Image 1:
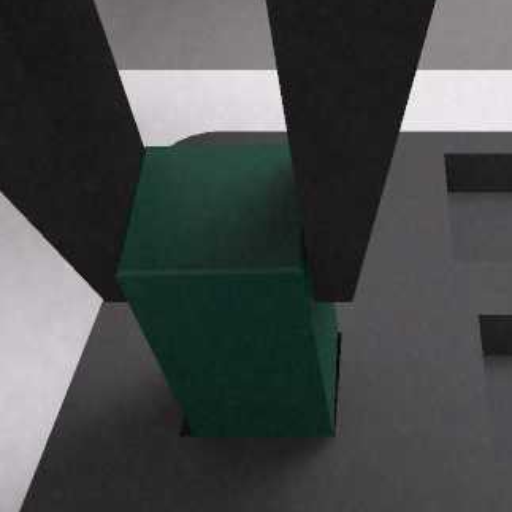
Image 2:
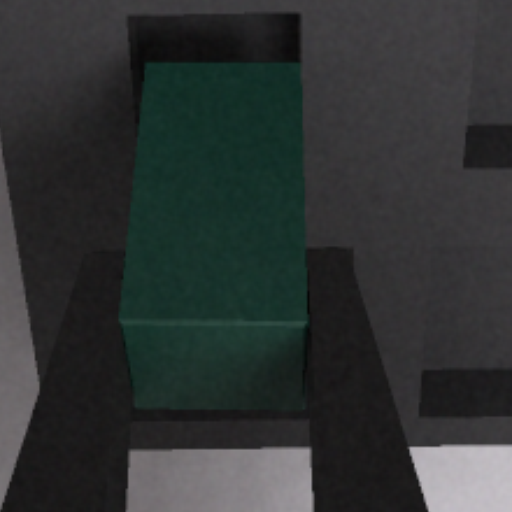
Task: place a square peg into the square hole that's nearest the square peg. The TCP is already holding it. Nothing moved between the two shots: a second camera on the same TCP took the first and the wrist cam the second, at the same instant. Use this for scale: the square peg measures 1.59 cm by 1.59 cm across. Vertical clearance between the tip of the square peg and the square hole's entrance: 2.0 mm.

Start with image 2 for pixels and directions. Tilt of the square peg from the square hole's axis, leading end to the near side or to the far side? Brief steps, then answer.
If it were straight, the square peg would be seen about 39° from end-on
It's seen about 52° from end-on
Its rear end leans 52 - 39 = 13° to the far side, so its leading end points to the near side
Answer: near side
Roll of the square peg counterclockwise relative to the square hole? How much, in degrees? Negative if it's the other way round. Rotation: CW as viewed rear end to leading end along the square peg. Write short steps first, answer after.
Across its leading end, its midline runs from (151, 108) to (300, 109)
Matched to the square hole, that would run from (151, 108) to (300, 109)
So it's rolled about 0°
Answer: 0
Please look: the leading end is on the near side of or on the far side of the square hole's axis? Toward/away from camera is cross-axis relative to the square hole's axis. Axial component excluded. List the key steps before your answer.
Image 2: leading end at (225, 109), square hole at (216, 83)
Image 1: leading end at (270, 380), square hole at (265, 381)
Let g be the gap along the axis, d the offset away from image 2's camera, and s the offset to the right in image 2
s ≈ 1.1 mm
In image 2 it looks 2.7 mm out along the axis: 0.62 g + 0.79 d - 0.01 s = 2.7
In image 1 it looks 0.0 mm out along the axis: 0.72 g - 0.67 d - 0.18 s = 0.0
Solving: g = 2.0 mm, d = 1.9 mm
Answer: far side
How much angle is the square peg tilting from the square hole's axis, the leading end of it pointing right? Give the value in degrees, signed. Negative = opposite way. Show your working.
Leading end at (225, 109)
20 mm back along its center line: (219, 278)
If it were straight, that would be at (224, 249)
The difference has a component of 3.6 px left
At about 10.8 px/mm, that's 3.6 / 10.8 = 0.3 mm
Its rear end leans asin(0.3 / 20) = 1° that way, so its leading end points right
Answer: +1
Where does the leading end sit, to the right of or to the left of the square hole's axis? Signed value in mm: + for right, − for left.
+1.1
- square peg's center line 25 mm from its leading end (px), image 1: (227, 233)
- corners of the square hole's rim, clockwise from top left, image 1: (204, 332), (341, 332), (334, 436), (178, 436)
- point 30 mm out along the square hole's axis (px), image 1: (228, 158)
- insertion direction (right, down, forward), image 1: [0.00, 0.69, 0.73]
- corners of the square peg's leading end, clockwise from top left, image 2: (145, 59), (301, 59), (299, 154), (157, 153)
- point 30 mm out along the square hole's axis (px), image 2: (210, 304)
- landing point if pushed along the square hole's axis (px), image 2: (226, 97)
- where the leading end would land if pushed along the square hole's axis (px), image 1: (271, 392)
